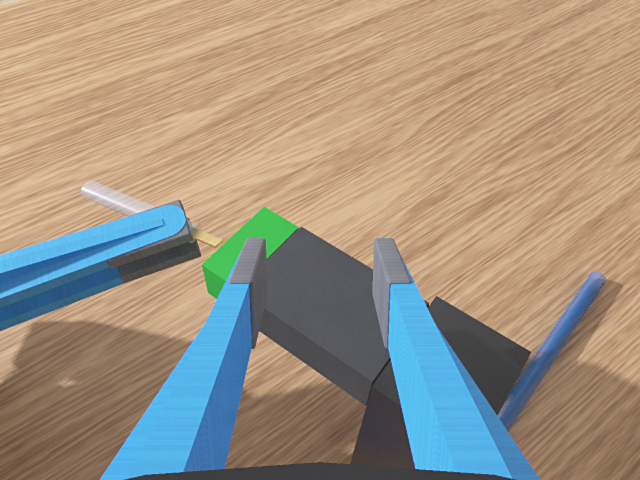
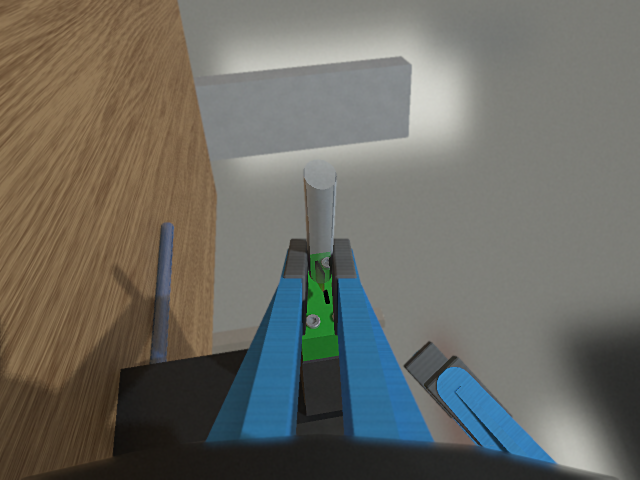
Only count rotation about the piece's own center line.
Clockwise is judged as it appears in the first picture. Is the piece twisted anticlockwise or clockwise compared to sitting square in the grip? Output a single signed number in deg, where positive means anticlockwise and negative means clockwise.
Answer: -27

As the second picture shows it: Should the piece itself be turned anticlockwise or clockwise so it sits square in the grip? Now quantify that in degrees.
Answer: 27 deg clockwise

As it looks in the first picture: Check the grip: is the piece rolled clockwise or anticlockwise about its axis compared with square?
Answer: clockwise
